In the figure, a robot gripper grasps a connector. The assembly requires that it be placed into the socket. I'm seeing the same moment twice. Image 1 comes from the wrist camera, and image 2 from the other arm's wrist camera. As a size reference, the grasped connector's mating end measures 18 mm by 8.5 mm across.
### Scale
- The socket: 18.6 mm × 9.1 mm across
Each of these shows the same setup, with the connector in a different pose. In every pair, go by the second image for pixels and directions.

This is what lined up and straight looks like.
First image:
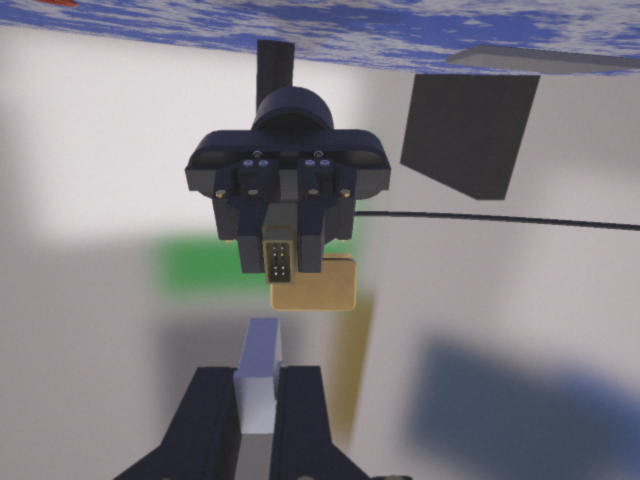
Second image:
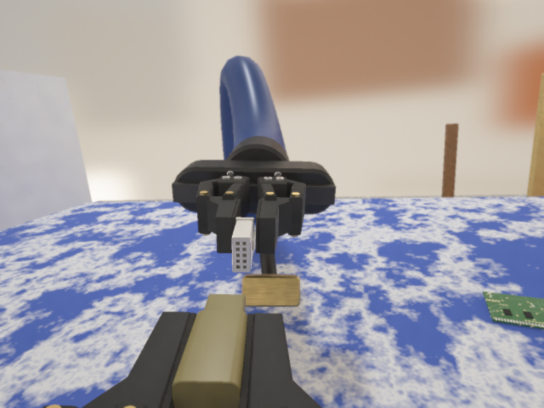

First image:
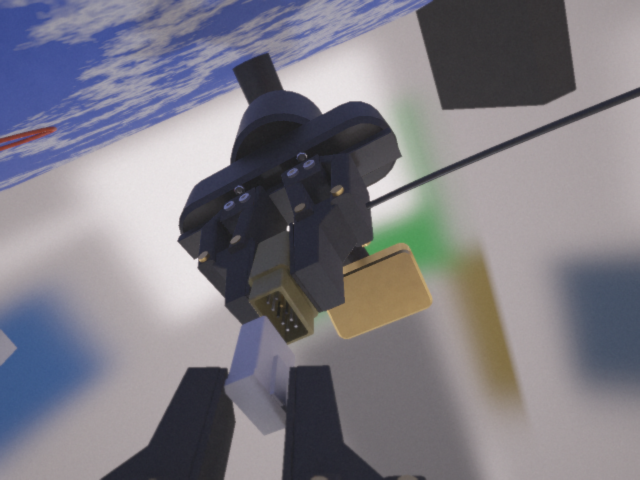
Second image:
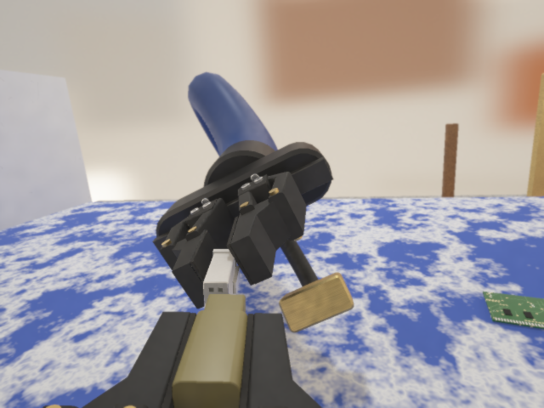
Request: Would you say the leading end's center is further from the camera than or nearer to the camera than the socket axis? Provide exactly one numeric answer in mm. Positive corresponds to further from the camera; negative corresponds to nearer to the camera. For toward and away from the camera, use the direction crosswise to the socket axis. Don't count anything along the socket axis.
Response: -0.3
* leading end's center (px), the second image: (216, 305)
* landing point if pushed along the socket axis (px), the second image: (213, 317)
